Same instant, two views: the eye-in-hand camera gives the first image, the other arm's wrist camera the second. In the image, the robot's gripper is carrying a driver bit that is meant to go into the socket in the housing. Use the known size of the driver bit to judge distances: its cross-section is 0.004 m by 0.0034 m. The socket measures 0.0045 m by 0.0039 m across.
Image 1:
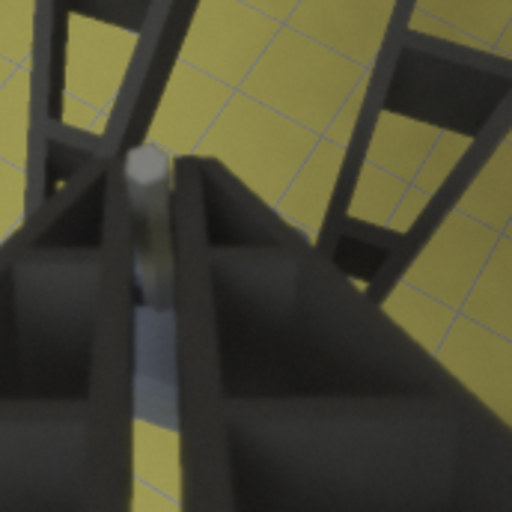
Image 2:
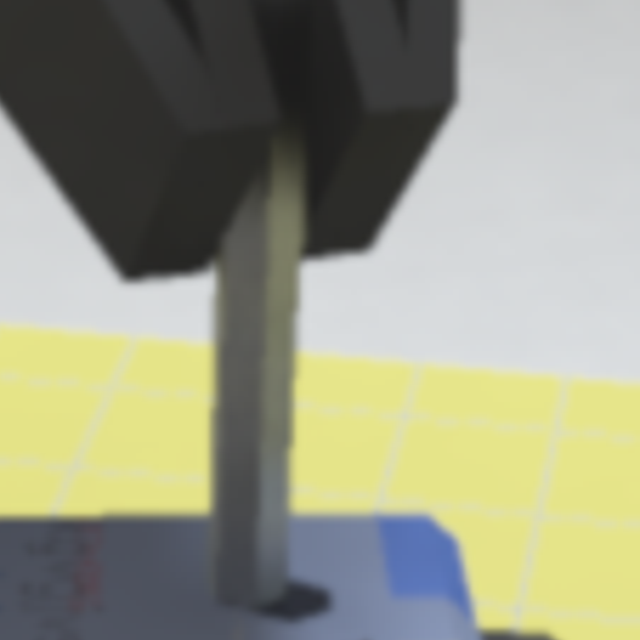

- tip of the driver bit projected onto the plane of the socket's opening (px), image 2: (246, 597)

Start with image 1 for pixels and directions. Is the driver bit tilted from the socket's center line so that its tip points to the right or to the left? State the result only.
right

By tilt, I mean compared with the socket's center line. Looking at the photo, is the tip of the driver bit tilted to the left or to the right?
To the right.
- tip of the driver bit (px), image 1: (161, 297)
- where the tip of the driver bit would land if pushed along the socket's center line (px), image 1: (161, 297)
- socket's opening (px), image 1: (145, 289)

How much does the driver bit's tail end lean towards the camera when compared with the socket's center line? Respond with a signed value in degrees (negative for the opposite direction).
1

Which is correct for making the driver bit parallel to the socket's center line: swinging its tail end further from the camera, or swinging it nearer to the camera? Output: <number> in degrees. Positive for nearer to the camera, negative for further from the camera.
-1

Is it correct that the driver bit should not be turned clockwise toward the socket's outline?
No

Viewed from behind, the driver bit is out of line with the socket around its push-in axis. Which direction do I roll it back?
Clockwise
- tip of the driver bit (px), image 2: (246, 593)
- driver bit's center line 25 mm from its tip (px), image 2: (264, 64)
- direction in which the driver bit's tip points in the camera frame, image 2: [-0.02, 0.88, 0.48]
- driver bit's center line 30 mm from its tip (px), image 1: (151, 203)
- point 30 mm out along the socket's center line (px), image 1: (142, 188)

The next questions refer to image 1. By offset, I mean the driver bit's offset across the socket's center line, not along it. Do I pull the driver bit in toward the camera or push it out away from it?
Push it out away from the camera, 1.0 mm.

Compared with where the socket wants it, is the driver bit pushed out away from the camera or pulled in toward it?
Pulled in
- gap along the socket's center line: 0.2 mm

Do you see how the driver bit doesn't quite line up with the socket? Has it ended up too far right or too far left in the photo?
It's ended up too far right.

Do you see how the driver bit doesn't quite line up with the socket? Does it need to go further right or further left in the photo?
It needs to go further left.
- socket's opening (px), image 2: (289, 600)

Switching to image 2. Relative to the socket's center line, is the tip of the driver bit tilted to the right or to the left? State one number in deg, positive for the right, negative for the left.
-1
